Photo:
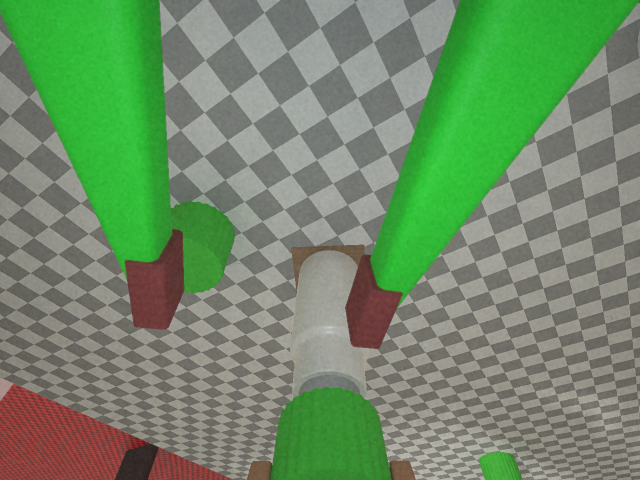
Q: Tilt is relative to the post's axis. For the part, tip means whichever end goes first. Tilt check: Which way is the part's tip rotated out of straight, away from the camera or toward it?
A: The tip is rotated 10.9° away from the camera.
